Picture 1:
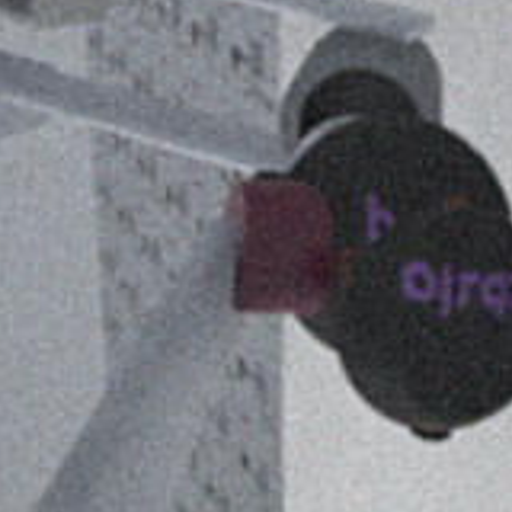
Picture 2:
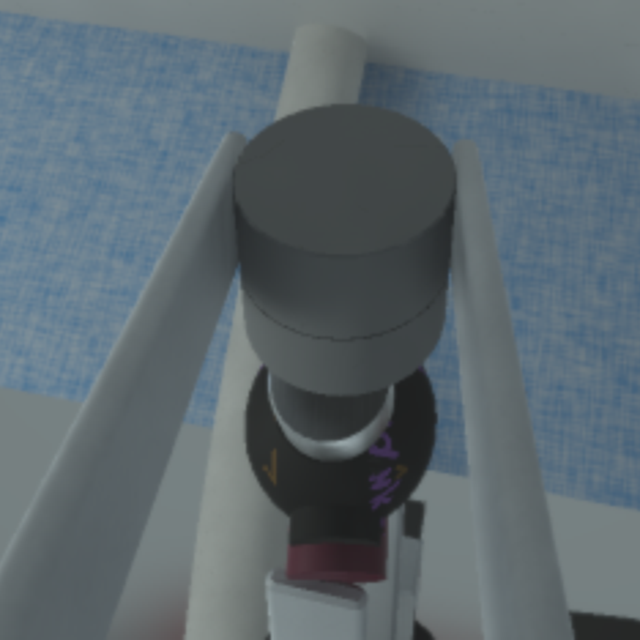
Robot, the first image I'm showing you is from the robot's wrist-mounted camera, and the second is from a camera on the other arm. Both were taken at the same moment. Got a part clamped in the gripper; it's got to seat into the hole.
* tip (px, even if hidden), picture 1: (347, 171)
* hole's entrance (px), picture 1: (359, 128)
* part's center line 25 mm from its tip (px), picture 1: (395, 241)
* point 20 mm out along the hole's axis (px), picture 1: (346, 171)
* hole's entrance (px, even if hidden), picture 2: (345, 306)
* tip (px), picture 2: (330, 376)
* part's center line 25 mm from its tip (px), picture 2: (342, 421)
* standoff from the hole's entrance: 14.5 mm
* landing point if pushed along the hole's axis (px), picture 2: (329, 306)
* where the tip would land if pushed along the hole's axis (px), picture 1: (356, 140)
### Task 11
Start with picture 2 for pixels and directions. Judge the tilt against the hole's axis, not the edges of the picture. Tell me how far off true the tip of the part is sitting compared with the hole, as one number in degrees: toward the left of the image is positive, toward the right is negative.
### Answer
4°
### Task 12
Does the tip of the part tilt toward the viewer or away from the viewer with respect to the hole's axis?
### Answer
toward
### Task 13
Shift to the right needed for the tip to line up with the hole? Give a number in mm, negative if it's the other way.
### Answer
2.2
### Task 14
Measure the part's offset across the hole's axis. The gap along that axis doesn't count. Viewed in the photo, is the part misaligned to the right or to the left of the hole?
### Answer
Left
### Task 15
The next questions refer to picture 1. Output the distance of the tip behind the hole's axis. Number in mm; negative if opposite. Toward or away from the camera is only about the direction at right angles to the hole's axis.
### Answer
2.2
